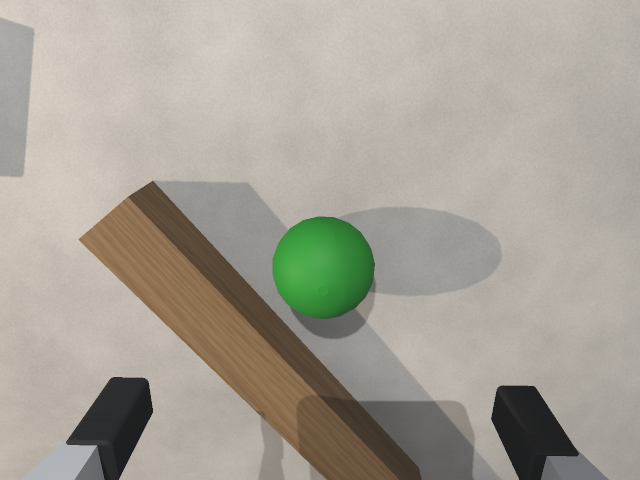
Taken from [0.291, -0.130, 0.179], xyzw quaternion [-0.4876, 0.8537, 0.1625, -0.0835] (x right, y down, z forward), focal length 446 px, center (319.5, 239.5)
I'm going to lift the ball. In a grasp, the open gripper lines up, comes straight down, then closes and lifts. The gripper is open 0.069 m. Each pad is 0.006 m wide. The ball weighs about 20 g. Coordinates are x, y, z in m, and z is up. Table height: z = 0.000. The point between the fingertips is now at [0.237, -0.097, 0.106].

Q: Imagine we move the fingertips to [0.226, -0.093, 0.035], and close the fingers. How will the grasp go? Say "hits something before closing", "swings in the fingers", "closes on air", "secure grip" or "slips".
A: slips

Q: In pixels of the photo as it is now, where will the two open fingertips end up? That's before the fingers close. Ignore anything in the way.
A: [234, 288] and [425, 291]

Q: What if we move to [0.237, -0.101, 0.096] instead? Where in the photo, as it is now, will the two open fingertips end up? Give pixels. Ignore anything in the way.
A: [181, 357] and [491, 363]

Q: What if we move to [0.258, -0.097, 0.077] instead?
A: [142, 257] and [419, 262]

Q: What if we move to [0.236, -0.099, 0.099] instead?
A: [171, 373] and [488, 379]

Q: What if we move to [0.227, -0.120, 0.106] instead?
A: [271, 384] and [617, 391]
